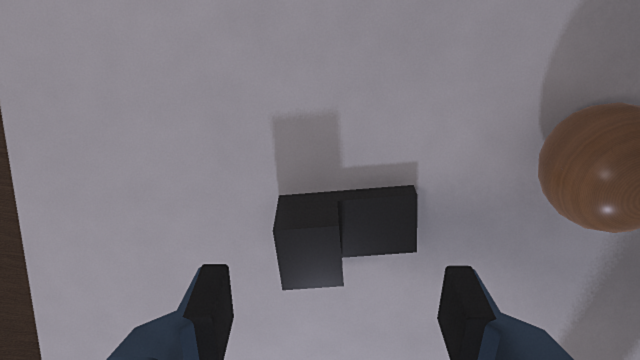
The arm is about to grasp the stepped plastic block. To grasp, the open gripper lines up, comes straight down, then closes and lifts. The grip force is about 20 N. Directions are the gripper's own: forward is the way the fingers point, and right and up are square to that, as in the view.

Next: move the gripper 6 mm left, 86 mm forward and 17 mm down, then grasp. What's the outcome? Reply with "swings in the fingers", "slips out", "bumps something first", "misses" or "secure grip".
secure grip

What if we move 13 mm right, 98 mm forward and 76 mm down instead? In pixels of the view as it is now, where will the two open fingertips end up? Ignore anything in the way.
(288, 281) and (409, 282)

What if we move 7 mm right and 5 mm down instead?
(252, 302) and (458, 304)

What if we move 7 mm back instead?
(229, 304) and (446, 306)
